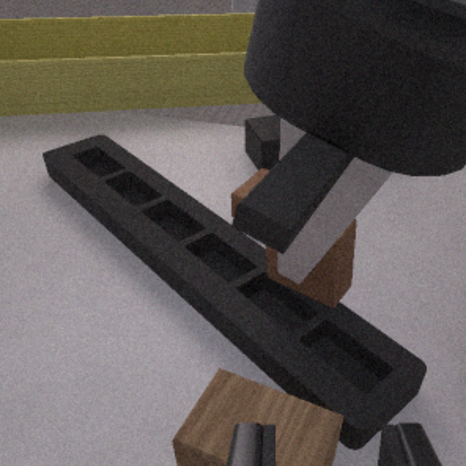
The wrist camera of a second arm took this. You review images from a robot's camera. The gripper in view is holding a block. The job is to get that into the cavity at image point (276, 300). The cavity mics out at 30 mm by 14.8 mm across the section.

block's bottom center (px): (309, 281)
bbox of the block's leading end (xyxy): [267, 256, 352, 309]
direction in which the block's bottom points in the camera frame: [0.06, 0.69, 0.72]
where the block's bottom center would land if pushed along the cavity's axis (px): (308, 289)
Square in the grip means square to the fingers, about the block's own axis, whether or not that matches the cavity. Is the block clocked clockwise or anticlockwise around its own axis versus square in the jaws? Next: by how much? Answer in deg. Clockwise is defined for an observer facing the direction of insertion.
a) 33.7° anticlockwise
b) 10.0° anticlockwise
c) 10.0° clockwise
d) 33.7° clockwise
c
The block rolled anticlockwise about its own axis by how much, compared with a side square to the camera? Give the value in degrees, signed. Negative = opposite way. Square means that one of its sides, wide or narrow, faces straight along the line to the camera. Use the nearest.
-32.8
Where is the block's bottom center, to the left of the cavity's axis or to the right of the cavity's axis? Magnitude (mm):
12 mm right
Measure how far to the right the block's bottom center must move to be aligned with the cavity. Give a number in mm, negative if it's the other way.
-12
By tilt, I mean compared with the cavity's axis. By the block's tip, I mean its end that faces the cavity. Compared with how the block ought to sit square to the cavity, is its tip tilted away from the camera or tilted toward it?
Away from the camera
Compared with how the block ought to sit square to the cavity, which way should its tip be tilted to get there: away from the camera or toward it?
Toward it
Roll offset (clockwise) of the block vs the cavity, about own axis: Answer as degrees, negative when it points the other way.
-12.1
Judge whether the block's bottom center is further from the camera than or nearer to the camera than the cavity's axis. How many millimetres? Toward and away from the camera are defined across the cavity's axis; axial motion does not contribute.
7 mm further
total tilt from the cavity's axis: 6.6°
